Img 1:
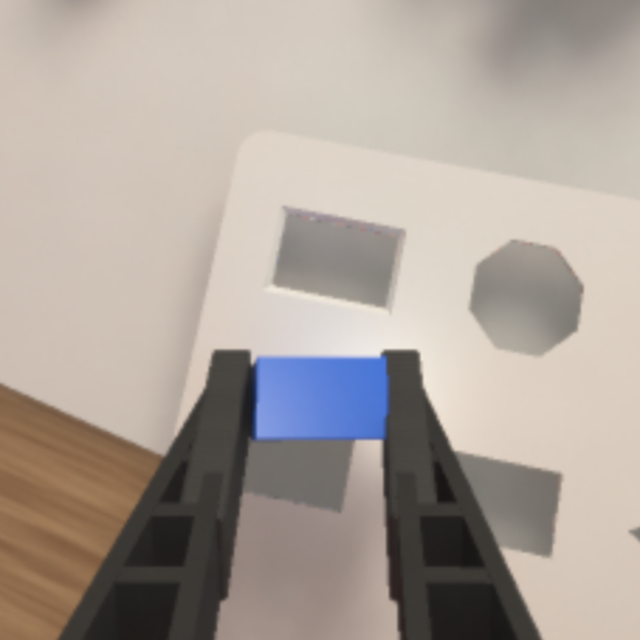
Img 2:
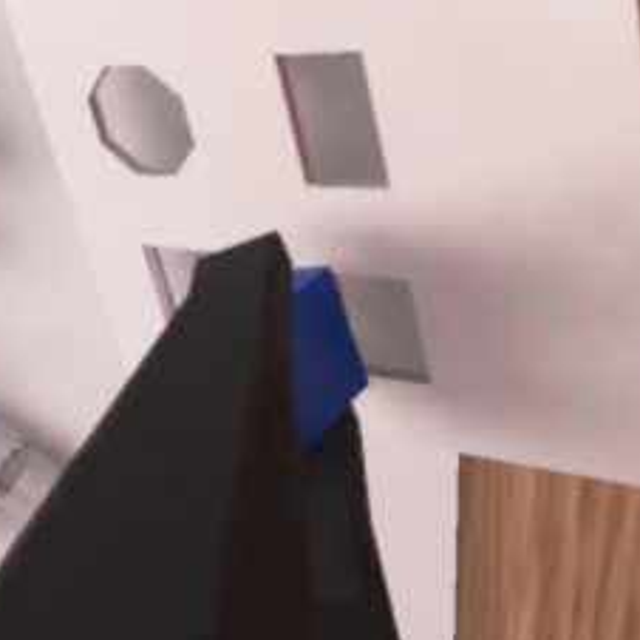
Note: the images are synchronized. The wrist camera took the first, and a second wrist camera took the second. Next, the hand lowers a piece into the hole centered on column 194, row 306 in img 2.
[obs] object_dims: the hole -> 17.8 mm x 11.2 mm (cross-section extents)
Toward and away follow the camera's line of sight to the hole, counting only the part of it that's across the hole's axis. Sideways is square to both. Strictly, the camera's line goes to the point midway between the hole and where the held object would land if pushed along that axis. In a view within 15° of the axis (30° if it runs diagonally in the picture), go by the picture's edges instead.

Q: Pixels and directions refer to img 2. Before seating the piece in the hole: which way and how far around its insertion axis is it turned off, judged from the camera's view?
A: counterclockwise 11°
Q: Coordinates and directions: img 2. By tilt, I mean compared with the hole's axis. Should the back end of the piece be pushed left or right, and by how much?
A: Right, 7°
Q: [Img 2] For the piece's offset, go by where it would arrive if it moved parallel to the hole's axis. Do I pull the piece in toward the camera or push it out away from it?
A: Push it out away from the camera, 15.6 mm.
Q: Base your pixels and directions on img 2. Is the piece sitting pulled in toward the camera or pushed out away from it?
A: Pulled in toward the camera, 15.6 mm.
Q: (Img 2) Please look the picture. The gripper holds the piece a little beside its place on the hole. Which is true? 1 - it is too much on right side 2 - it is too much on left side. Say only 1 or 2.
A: 1
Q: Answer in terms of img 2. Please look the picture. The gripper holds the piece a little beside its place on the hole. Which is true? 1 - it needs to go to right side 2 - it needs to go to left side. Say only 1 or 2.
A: 2
